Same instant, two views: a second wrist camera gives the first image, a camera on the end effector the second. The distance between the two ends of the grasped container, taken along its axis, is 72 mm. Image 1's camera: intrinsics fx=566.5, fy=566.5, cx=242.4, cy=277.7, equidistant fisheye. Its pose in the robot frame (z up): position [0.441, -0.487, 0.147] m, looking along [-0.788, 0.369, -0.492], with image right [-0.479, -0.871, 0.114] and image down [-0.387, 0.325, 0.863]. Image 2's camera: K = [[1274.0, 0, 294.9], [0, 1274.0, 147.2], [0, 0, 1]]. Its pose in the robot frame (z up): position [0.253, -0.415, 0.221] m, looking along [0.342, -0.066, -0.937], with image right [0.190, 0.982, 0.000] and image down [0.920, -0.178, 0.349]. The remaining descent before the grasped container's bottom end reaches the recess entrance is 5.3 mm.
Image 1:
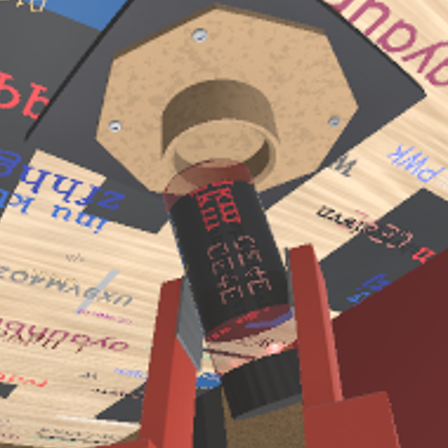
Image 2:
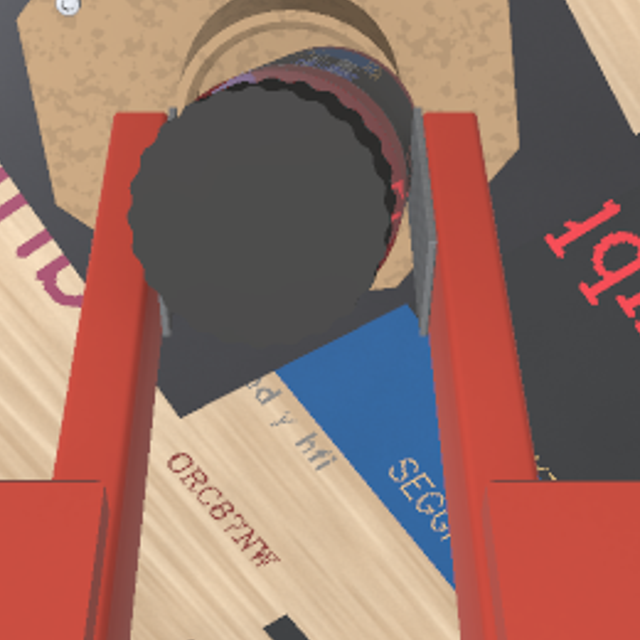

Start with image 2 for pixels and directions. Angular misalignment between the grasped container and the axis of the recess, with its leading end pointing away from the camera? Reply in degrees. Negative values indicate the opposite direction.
13.4

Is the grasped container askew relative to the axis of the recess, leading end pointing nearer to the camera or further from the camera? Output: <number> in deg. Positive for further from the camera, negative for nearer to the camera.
13.4

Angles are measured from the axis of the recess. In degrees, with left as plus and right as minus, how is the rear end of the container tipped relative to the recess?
+7.0°
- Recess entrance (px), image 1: [222, 162]
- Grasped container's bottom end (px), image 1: [205, 181]
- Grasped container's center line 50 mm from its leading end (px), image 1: [254, 329]
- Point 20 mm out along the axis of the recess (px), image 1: [228, 212]
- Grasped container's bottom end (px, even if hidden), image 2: [330, 135]
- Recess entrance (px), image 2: [290, 125]
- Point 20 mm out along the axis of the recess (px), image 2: [289, 170]
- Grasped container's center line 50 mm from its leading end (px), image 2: [287, 184]
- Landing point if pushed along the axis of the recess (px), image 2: [329, 124]
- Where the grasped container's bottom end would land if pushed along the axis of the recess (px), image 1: [203, 168]

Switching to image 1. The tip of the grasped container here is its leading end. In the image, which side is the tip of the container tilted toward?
Left

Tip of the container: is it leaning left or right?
Left.
